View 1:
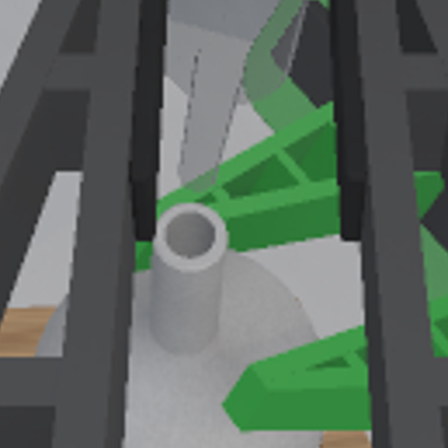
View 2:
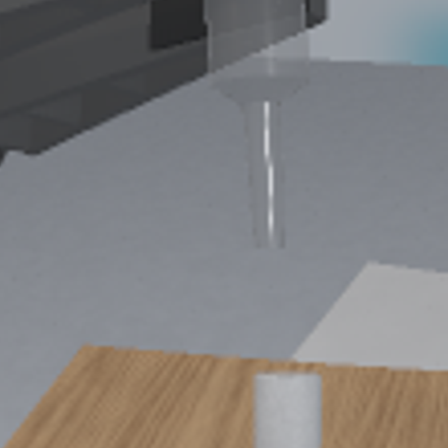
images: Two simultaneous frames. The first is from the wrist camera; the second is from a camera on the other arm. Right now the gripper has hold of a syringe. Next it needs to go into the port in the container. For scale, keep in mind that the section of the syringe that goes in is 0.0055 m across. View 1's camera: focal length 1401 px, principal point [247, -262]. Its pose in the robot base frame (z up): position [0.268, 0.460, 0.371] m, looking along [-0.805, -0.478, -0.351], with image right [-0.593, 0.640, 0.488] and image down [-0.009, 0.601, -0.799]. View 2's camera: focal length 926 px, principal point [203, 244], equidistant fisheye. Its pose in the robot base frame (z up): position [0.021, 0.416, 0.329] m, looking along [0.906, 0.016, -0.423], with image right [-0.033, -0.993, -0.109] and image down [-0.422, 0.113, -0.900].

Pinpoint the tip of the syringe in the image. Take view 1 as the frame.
[197, 175]

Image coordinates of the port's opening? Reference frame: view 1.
[190, 234]

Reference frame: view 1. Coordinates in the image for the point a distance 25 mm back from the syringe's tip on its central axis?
[225, 39]

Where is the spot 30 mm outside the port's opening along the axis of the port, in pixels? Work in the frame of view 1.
[200, 88]

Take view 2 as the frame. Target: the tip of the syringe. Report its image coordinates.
[269, 248]

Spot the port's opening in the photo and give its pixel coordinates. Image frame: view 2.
[287, 373]

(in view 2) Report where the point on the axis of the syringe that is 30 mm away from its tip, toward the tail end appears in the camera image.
[257, 42]

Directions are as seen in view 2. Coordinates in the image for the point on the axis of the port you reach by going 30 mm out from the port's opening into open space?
[286, 162]

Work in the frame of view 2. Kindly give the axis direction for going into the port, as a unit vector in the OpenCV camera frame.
[0.00, 1.00, -0.07]

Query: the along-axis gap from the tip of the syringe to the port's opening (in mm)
17.9 mm

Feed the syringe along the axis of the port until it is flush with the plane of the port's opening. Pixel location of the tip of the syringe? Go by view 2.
[269, 372]

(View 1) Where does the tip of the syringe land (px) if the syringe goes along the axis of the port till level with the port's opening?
[191, 257]

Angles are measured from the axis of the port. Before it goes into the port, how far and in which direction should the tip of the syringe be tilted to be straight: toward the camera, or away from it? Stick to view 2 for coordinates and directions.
4° toward the camera

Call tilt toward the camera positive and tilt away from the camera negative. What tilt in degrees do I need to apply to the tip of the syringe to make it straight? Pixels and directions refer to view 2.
+4°

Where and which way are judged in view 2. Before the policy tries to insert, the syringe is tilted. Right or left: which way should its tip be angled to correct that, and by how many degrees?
Left, 3 degrees

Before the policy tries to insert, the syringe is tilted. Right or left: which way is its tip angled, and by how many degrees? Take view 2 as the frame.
Right, 3 degrees

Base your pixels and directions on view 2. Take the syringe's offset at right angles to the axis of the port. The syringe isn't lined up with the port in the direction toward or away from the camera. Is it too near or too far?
Too far

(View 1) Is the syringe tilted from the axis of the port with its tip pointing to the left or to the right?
Left

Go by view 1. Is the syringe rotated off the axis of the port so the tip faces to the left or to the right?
Left
